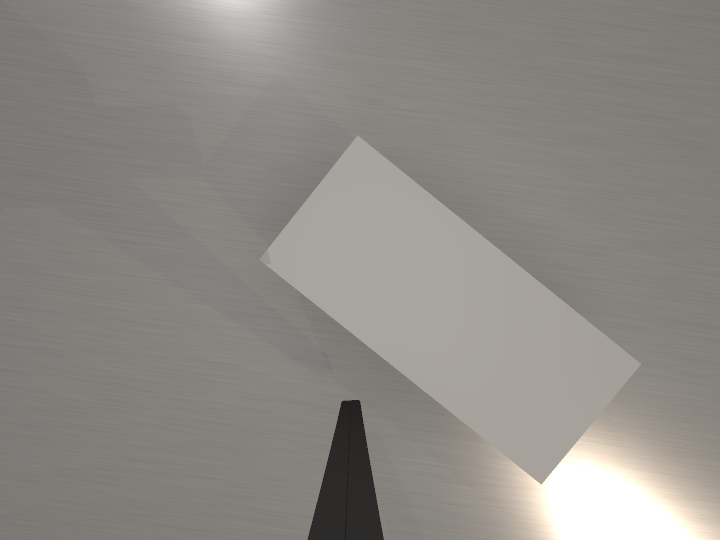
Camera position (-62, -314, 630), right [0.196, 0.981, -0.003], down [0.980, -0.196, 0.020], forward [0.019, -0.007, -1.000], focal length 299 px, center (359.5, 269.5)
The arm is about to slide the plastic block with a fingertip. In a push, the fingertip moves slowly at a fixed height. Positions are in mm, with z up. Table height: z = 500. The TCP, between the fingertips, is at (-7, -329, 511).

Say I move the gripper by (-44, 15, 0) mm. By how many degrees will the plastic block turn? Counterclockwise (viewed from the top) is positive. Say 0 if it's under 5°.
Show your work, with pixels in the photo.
The push goes from (351, 405) to (366, 291).
In the photo, it goes mostly up.
The center of mass is at (438, 305).
The push's line passes left of the center of mass.
Pushing up, left of the center of mass, turns it clockwise.
Answer: -16

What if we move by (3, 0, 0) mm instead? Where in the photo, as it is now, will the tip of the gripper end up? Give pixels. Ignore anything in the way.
(352, 412)
